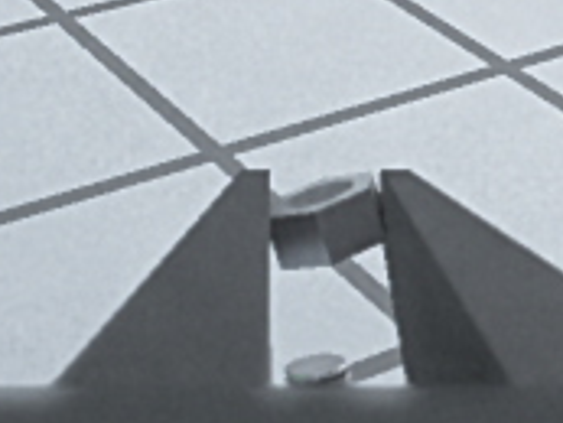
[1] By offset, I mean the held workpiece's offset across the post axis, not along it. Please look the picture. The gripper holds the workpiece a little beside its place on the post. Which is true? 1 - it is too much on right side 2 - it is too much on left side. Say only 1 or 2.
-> 1
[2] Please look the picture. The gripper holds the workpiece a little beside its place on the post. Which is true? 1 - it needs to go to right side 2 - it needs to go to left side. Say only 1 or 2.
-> 2
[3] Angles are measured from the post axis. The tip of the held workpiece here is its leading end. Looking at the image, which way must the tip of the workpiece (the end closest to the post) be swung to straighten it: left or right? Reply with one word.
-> left
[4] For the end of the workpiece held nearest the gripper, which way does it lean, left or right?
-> left
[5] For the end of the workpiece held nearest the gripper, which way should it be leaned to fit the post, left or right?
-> right
